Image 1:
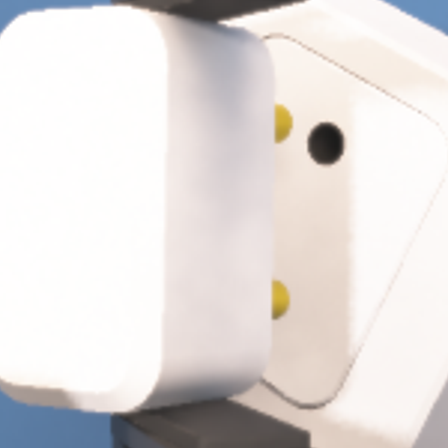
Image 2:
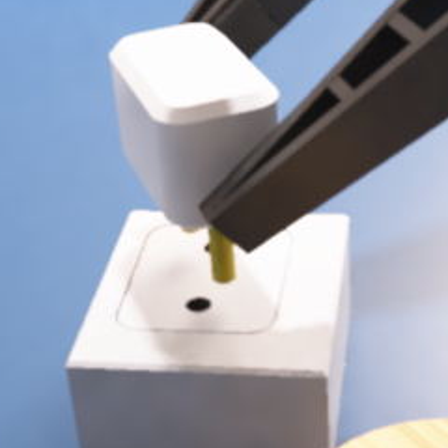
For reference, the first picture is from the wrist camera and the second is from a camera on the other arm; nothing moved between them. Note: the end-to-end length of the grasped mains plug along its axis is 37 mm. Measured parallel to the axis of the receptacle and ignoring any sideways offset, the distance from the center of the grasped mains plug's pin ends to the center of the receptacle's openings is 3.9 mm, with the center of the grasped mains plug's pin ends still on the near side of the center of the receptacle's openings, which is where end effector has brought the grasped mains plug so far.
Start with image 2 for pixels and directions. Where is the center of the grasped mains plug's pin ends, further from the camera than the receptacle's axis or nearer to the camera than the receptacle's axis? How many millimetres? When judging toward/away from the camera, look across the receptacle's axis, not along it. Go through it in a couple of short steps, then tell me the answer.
Image 2: tip at (207, 253), receptacle at (207, 275)
Image 1: tip at (276, 211), receptacle at (290, 220)
Let g be the gap along the axis, d the offset away from image 2's camera, and s the offset to the right in image 2
s ≈ 0.4 mm
In image 2 it looks 3.9 mm out along the axis: 0.84 g + 0.55 d = 3.9
In image 1 it looks -1.0 mm across the axis (down is positive): -0.96 d + 0.29 s = -1.0
Solving: g = 3.9 mm, d = 1.2 mm
=> 1.2 mm further

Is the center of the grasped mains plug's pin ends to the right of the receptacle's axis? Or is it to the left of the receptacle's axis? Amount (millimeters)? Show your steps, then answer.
Tip at (207, 253), receptacle at (207, 275)
Gap along the axis ≈ 3.9 mm
Pushed straight in, it lands at (209, 271)
Its miss has a component of 1.9 px to the right
Scale that way ≈ 5.45 px/mm
Offset = 1.9 / 5.45 = 0.3 mm
=> 0.3 mm right

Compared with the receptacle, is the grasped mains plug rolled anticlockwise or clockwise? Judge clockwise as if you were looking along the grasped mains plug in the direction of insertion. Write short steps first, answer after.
Across its tip, its midline runs from (196, 256) to (218, 250)
Matched to the receptacle, that would run from (196, 253) to (218, 253)
So it's rolled about 28° anticlockwise
=> anticlockwise

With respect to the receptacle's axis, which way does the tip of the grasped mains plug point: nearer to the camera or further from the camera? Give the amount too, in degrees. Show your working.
If it were straight, the grasped mains plug would be seen about 58° from end-on
It's seen about 58° from end-on
Its back end leans 58 - 58 = 0°
=> 0°

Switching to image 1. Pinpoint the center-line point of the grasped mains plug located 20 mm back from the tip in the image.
(169, 209)

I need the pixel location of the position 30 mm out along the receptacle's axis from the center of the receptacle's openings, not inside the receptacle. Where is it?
(129, 221)

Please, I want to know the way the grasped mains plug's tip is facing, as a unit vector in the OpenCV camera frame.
[0.58, 0.04, 0.81]

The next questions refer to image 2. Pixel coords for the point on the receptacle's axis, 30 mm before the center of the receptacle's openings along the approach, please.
(194, 127)

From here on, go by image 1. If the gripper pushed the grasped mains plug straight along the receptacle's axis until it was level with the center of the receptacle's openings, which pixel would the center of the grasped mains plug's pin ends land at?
(295, 211)

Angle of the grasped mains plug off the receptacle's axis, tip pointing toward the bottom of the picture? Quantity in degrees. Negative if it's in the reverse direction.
0
